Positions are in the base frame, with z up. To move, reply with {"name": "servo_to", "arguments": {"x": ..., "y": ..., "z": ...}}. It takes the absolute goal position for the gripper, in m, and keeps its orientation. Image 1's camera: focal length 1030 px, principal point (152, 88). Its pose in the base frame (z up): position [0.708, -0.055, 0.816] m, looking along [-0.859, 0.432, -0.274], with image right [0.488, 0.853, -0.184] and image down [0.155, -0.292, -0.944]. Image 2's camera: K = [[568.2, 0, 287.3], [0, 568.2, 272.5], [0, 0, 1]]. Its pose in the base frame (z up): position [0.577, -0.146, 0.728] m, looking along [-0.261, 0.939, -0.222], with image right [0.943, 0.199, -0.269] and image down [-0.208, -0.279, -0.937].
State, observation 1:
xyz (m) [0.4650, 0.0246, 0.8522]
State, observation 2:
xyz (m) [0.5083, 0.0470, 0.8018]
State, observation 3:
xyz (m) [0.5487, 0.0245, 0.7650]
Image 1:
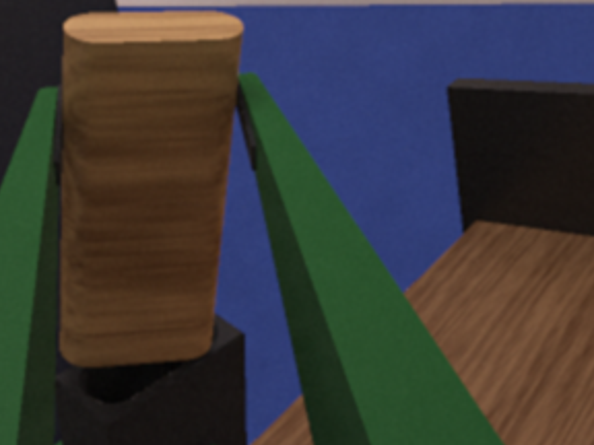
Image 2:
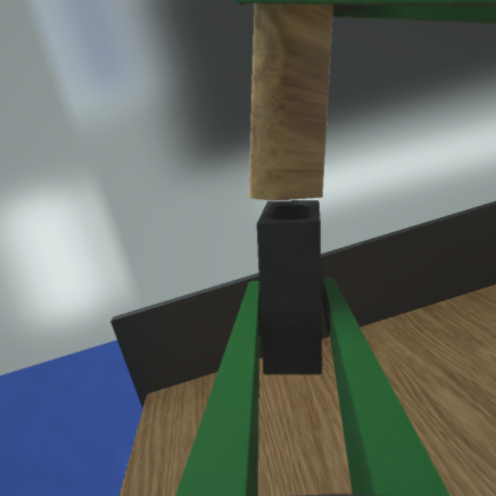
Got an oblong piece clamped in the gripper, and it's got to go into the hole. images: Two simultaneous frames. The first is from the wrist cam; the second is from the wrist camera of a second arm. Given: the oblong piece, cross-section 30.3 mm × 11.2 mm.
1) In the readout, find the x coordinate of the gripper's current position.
0.5487
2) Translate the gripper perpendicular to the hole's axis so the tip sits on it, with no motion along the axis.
{"name": "servo_to", "arguments": {"x": 0.5490, "y": 0.0273, "z": 0.7649}}
